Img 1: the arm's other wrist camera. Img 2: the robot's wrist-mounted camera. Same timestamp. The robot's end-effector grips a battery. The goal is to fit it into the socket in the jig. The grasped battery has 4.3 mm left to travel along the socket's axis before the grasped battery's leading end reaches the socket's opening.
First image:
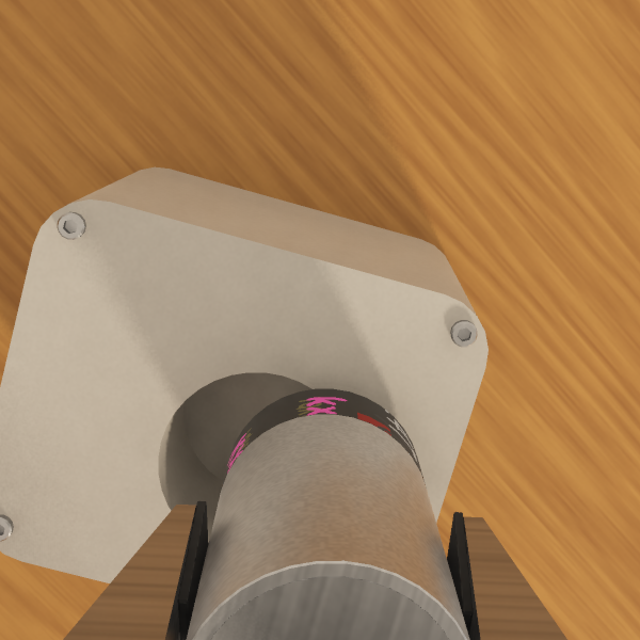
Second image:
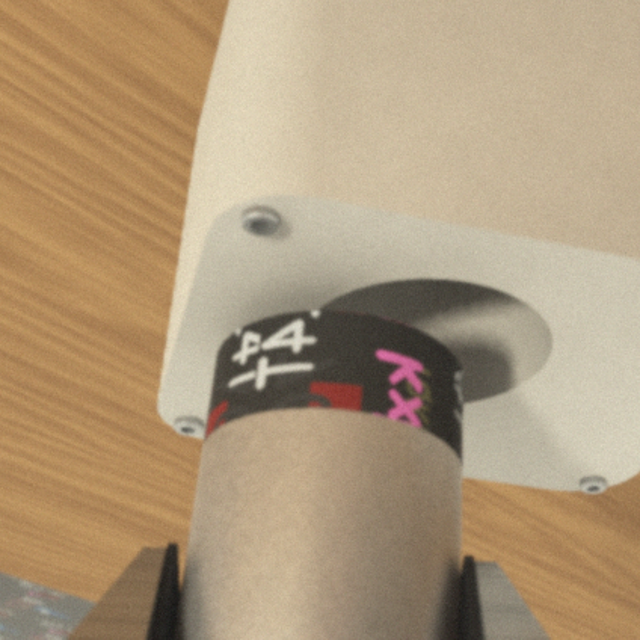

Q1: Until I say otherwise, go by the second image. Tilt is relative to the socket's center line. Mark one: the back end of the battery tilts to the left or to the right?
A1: left
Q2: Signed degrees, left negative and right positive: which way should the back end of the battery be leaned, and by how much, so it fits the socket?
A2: +2°
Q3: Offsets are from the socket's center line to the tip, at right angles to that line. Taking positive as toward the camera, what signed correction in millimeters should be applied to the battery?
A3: -0.9 mm
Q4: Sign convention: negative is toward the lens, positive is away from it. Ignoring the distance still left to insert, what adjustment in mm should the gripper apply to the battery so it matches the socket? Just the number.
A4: 0.9
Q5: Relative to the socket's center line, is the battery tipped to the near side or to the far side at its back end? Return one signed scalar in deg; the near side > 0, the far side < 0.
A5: -1
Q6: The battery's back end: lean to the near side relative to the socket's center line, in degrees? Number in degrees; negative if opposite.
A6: -1
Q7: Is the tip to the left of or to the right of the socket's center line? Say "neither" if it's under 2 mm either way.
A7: Left
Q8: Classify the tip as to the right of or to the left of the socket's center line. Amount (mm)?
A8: Left, 11.6 mm
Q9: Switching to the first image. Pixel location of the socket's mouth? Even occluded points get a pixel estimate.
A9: [257, 467]
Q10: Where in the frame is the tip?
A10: [323, 481]
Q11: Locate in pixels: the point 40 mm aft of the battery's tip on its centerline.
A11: [326, 604]
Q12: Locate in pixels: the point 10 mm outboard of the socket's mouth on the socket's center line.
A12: [251, 492]
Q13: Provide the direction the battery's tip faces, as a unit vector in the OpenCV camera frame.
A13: [-0.05, -0.15, 0.99]
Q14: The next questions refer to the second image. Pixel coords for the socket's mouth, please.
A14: [425, 348]
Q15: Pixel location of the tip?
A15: [339, 371]
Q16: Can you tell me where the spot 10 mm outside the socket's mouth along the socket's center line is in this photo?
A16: [426, 414]
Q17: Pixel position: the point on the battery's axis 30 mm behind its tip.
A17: [321, 597]
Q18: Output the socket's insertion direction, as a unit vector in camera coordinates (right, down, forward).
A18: [0.03, -0.81, 0.58]
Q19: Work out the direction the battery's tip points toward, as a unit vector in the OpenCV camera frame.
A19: [0.06, -0.82, 0.56]
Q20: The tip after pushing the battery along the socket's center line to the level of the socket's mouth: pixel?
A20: [340, 343]
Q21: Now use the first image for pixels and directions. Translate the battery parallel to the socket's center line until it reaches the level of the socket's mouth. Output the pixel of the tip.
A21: [324, 471]
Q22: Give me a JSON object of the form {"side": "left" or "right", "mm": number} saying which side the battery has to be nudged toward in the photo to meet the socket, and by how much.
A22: {"side": "left", "mm": 11.6}
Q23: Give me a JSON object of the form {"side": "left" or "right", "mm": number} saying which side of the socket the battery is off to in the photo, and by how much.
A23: {"side": "right", "mm": 11.6}
